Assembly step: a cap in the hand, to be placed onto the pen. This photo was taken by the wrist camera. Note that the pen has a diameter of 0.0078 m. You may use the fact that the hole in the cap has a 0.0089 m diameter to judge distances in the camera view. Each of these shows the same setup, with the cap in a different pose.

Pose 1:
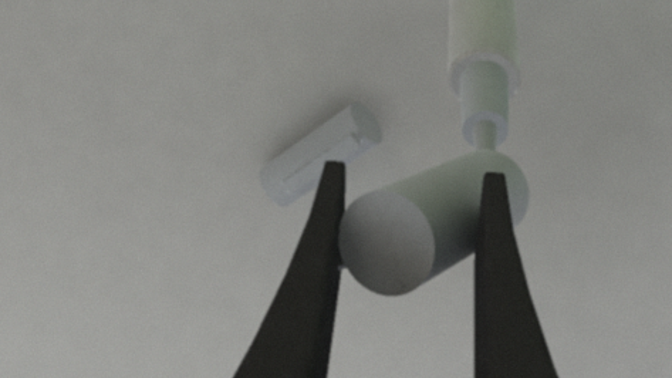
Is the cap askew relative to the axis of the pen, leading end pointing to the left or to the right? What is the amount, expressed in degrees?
21° right
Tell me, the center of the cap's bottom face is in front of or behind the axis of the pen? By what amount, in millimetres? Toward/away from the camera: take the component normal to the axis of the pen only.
3.8 mm in front

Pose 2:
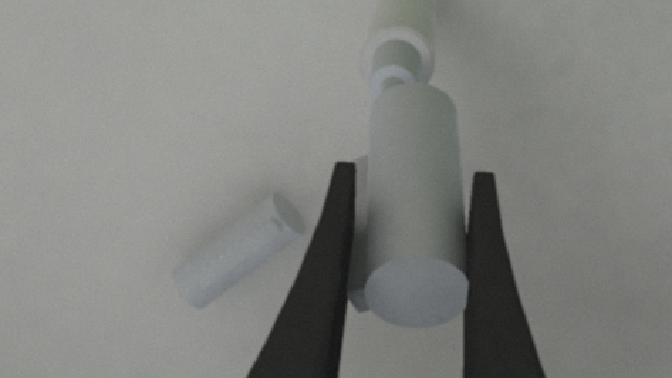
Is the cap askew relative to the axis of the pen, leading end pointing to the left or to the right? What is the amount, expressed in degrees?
4° left

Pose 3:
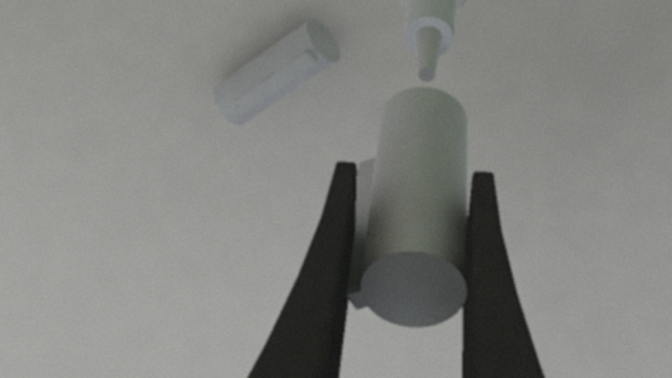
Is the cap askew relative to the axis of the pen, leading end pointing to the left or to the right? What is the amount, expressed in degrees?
0°
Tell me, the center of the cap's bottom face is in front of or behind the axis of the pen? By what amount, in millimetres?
2.5 mm behind

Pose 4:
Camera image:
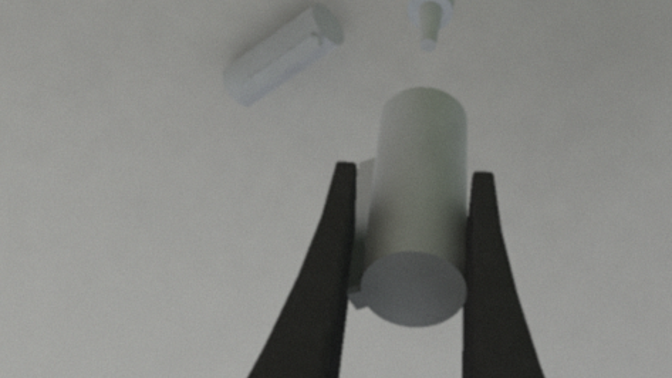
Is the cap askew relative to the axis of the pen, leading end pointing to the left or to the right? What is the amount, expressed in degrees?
0°
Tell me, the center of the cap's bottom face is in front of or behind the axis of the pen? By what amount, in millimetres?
0.0 mm

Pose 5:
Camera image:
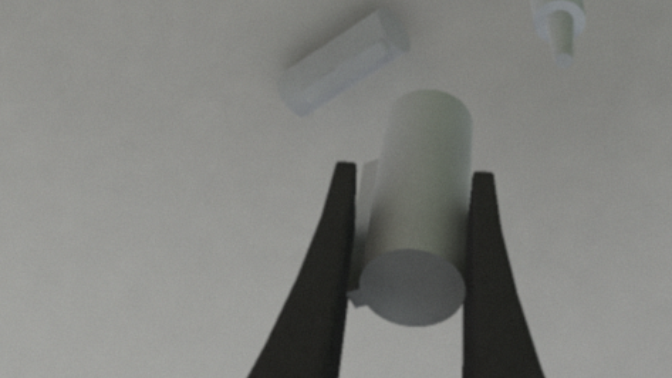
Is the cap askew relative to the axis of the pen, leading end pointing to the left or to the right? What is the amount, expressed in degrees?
2° right
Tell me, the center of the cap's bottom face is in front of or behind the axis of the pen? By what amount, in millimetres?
7.8 mm behind

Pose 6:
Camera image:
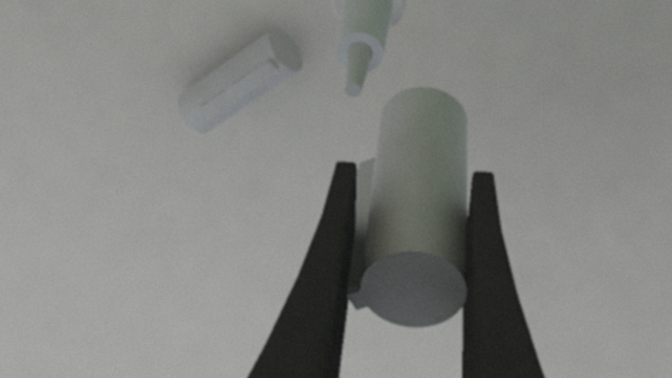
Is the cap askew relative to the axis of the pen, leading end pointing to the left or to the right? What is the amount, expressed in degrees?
1° left
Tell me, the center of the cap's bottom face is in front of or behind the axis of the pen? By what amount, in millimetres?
1.2 mm in front

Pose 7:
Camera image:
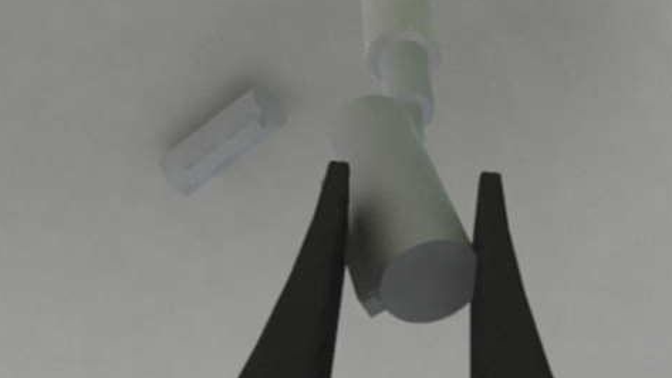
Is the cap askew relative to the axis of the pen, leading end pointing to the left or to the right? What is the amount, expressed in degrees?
11° left
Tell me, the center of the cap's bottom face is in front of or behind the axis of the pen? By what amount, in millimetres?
7.1 mm in front

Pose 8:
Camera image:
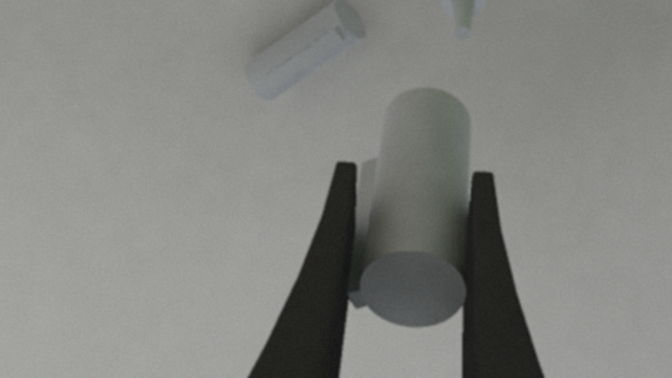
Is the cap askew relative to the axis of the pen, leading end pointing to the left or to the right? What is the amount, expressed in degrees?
1° right
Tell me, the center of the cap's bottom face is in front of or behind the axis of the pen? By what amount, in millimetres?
0.3 mm in front
